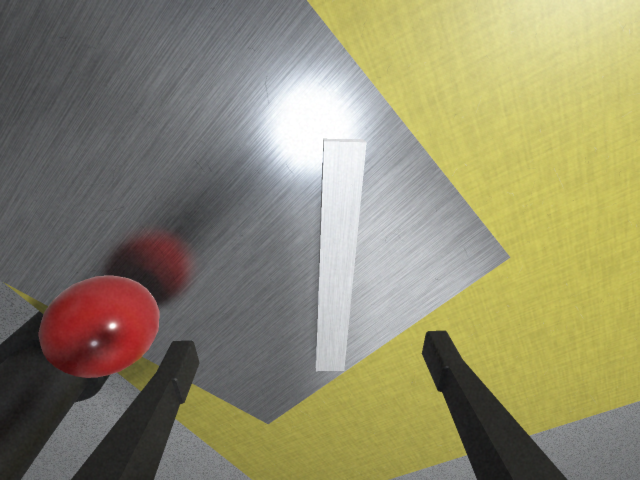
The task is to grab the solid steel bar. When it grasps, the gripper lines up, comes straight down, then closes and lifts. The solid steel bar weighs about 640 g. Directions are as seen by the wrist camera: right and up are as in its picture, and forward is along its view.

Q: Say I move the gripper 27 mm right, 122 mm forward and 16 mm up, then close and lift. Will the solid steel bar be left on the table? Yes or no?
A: No

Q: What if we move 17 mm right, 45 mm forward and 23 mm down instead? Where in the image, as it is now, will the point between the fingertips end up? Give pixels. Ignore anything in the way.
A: (341, 359)

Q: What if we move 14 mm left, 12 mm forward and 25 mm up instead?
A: (283, 287)

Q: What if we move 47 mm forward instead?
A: (313, 320)

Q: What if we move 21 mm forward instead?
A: (312, 332)

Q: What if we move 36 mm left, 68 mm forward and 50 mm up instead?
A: (260, 237)

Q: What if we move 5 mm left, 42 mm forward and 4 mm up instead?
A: (305, 315)

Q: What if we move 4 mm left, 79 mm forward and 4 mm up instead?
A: (309, 303)

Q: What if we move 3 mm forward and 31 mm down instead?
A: (311, 413)
